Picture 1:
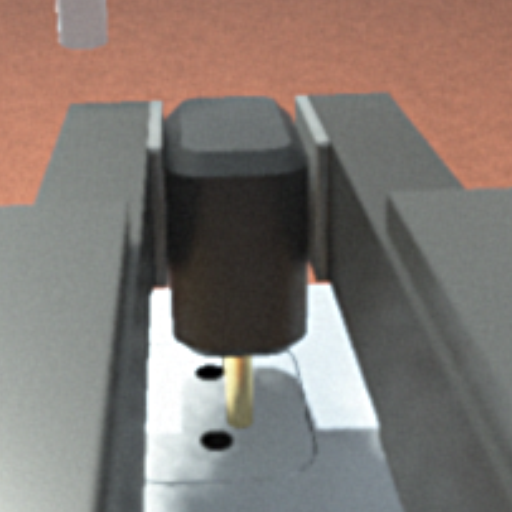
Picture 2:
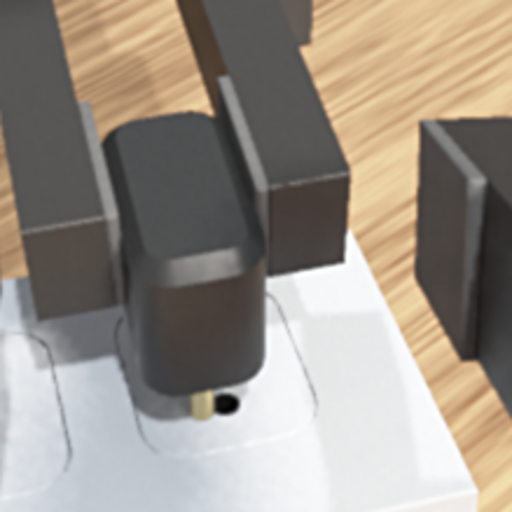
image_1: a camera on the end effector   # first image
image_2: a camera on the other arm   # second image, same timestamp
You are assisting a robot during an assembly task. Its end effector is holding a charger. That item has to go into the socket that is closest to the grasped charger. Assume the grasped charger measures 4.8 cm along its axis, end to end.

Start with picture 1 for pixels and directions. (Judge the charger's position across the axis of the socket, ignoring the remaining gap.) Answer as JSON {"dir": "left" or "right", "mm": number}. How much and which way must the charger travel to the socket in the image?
{"dir": "left", "mm": 4.0}
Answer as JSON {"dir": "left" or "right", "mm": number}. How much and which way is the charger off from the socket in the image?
{"dir": "right", "mm": 4.0}
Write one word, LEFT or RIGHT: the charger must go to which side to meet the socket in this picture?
LEFT
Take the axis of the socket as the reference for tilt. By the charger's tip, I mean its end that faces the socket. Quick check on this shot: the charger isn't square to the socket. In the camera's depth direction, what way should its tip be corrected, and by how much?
Away from the camera, 5.9°
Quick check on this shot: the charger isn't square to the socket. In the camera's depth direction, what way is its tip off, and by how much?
Toward the camera, 5.9°
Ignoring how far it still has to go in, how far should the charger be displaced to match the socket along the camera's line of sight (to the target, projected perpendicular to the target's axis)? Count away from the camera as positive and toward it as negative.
-1.3 mm
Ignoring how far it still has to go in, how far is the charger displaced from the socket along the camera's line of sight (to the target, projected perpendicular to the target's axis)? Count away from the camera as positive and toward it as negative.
+1.3 mm
